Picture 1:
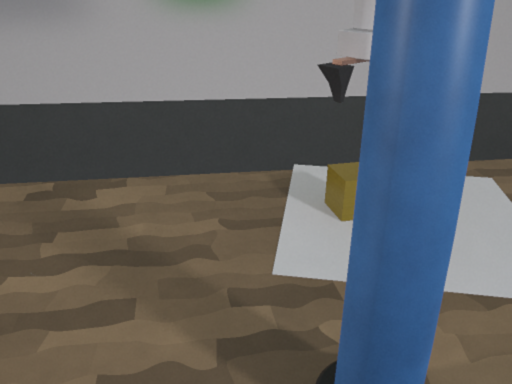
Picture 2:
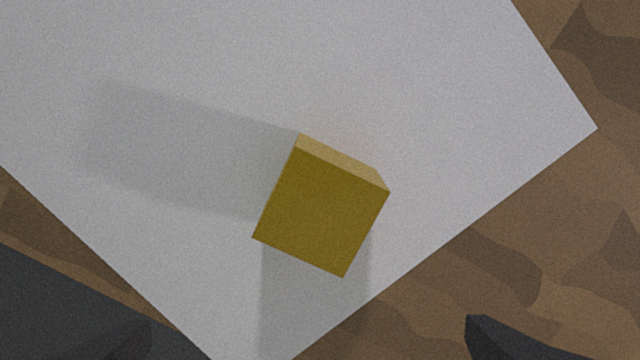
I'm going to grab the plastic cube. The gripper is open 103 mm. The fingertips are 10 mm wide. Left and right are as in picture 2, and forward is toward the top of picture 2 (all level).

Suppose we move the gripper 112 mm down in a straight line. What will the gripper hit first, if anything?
Nothing
